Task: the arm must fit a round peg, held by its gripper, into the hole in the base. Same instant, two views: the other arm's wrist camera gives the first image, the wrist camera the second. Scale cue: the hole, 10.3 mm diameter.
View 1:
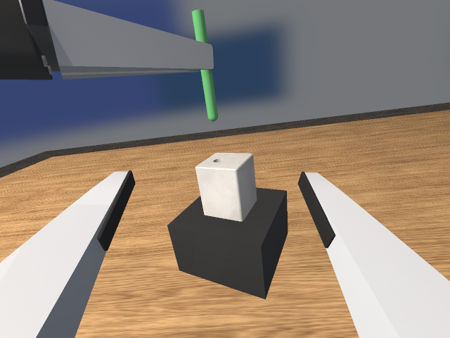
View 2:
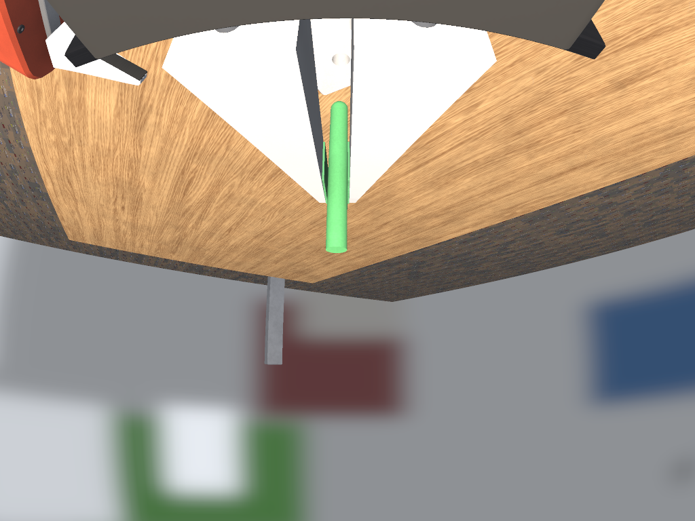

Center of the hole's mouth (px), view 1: (218, 160)
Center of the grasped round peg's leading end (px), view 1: (213, 121)
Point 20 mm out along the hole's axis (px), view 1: (215, 139)
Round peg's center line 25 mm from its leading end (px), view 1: (209, 90)
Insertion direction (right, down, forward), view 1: [0.13, 0.92, 0.36]
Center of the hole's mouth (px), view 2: (341, 59)
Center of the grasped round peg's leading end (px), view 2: (339, 103)
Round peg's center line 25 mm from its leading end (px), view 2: (338, 141)
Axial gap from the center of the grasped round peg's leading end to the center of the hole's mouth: 35.5 mm
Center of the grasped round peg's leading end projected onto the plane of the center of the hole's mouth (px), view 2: (340, 60)
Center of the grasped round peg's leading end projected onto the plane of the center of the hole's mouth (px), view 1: (219, 160)
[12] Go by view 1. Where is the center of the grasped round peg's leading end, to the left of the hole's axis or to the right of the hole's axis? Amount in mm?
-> 0.6 mm right
